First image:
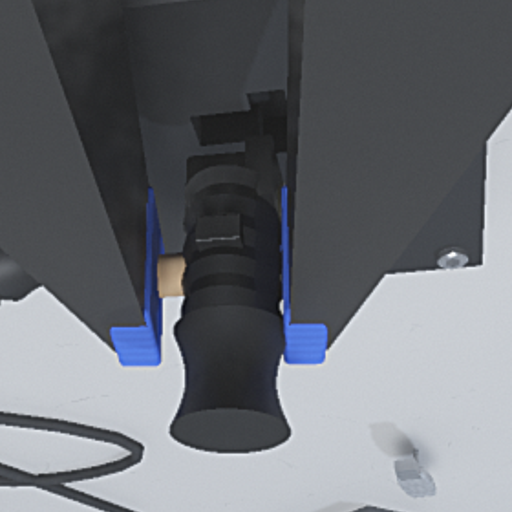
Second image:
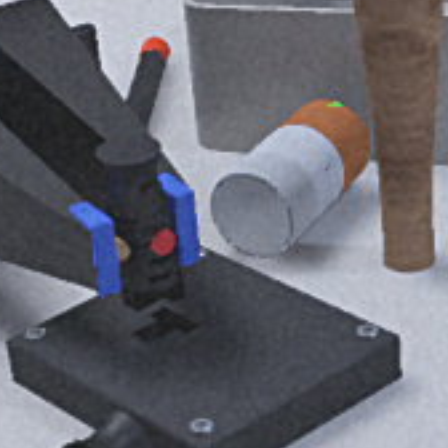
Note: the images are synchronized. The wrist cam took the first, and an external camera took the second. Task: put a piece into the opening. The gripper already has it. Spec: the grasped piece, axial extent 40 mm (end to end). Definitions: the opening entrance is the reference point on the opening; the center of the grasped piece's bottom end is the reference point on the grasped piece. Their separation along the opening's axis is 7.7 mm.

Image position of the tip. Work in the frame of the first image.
(234, 163)
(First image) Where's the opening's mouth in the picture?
(243, 126)
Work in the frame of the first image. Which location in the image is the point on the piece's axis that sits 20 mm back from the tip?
(232, 289)
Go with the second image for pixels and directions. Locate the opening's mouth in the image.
(160, 327)
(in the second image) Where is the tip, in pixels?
(149, 299)
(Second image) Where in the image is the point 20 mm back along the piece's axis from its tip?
(139, 226)
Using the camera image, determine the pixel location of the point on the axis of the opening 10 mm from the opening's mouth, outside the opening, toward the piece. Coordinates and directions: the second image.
(156, 292)
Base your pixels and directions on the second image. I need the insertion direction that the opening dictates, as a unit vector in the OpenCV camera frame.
[0.09, 0.85, 0.52]
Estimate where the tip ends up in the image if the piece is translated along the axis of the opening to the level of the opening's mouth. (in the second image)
(153, 325)
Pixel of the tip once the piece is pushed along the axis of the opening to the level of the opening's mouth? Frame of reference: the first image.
(234, 118)
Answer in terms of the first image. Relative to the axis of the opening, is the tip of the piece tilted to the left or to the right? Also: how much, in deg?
right, 1°
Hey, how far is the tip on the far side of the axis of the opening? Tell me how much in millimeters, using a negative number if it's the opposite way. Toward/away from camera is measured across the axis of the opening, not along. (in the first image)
-1.9
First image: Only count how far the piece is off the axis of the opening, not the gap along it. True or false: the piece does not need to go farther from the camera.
False
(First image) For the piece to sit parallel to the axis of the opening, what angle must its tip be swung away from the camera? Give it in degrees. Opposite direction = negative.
0
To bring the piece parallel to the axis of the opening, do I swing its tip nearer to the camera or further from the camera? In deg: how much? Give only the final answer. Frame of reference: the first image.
0°
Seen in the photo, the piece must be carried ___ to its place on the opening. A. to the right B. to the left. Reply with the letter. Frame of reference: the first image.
A
